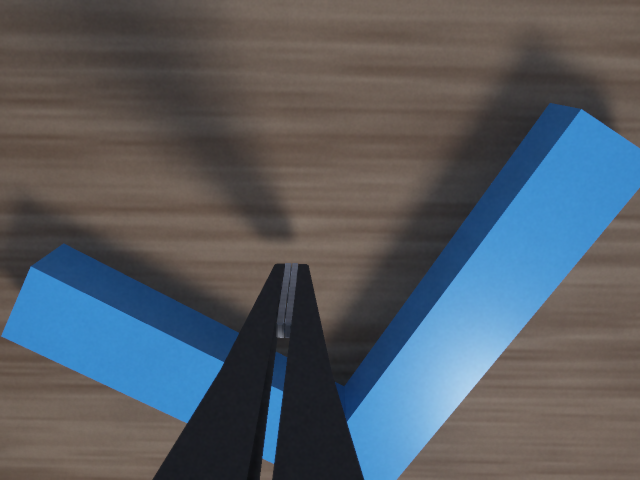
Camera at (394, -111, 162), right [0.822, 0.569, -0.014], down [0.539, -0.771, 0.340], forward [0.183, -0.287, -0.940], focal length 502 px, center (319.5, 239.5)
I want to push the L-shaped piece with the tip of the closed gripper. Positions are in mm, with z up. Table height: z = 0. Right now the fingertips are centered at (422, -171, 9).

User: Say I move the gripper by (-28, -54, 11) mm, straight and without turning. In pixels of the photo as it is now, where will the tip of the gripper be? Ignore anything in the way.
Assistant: (127, 361)

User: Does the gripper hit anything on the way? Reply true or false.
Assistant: true
